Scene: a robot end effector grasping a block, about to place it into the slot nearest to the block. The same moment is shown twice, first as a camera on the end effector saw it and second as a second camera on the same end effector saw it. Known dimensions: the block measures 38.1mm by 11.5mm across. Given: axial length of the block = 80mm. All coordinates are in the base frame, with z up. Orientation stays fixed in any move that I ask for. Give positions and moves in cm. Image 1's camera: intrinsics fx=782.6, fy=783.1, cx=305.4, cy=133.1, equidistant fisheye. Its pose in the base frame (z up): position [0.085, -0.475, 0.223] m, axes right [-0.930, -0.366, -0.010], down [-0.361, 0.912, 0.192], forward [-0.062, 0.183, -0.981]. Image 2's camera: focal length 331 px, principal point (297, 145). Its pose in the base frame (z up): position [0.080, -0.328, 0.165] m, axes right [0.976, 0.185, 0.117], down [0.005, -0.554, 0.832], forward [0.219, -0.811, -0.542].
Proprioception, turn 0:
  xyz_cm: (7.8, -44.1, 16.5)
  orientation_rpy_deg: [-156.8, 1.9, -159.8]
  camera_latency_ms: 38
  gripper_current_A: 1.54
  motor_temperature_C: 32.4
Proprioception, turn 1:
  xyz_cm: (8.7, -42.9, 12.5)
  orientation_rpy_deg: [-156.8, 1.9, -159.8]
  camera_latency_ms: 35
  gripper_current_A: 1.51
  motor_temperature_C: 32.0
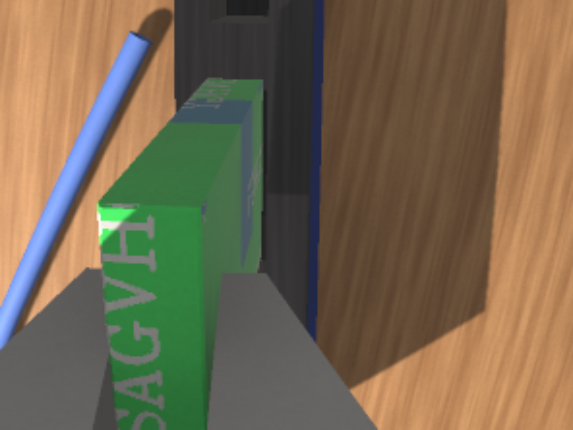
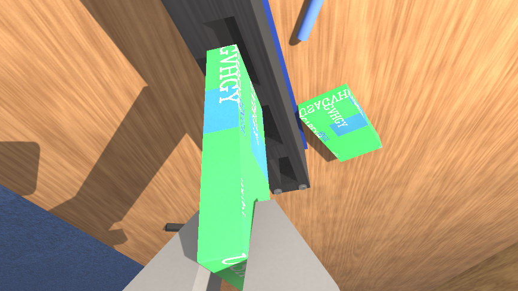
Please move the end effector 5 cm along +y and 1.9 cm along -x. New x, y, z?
(6.8, -37.9, 12.5)
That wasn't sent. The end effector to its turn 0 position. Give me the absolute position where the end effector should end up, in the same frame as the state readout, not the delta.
(7.8, -44.1, 16.5)
